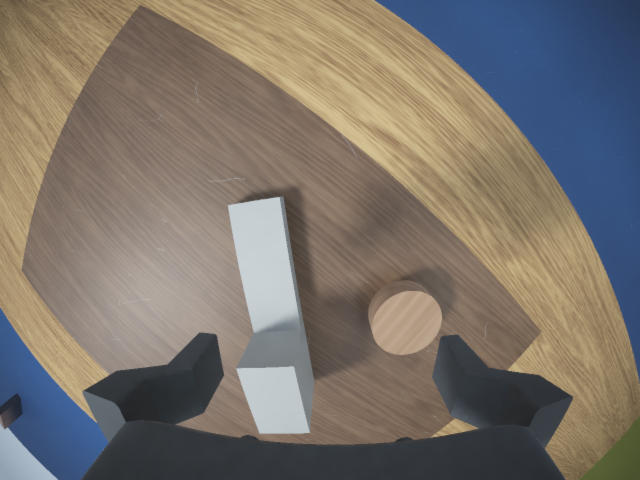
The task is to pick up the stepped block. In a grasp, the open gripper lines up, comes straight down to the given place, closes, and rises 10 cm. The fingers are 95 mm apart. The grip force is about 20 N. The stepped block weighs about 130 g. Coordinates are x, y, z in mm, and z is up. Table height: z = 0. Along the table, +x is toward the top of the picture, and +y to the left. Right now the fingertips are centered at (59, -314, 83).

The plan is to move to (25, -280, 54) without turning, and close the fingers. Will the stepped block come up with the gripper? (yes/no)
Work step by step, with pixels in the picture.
Open fingertips: (194, 370) and (352, 381)
Their height above the table: 54 mm
Way in: clear.
The fingers overlap it by 3 mm from their tips.
Width at the pads: 35 mm
Once gripped, the pads press on it head-on.
Weight: about 130 g
Center of mass: (277, 347), 2 mm horizontally from the middle of where it's gripped
The pads can hold that.
Answer: yes

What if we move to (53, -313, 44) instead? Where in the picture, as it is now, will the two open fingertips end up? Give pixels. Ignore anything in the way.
(243, 327) and (410, 329)

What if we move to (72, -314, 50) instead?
(238, 301) and (419, 303)

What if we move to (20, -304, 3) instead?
(251, 340) and (379, 342)

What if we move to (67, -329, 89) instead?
(247, 351) and (475, 347)

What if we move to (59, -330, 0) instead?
(284, 291) and (418, 291)

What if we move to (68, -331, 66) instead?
(262, 324) and (458, 321)

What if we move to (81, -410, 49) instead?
(422, 287) and (554, 279)

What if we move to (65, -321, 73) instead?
(240, 335) and (445, 334)
